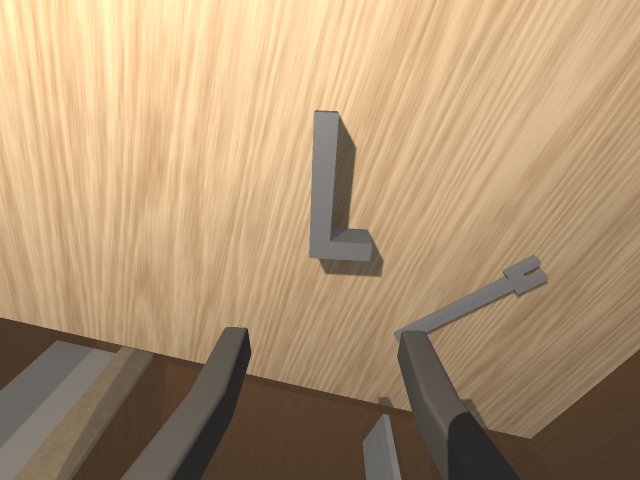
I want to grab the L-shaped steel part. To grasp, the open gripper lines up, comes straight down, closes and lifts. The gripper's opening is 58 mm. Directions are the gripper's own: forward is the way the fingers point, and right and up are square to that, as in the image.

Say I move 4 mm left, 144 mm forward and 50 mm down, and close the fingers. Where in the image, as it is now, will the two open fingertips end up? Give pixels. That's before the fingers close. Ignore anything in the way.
(289, 259) and (351, 260)

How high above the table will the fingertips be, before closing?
21 mm

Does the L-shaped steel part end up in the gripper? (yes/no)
no
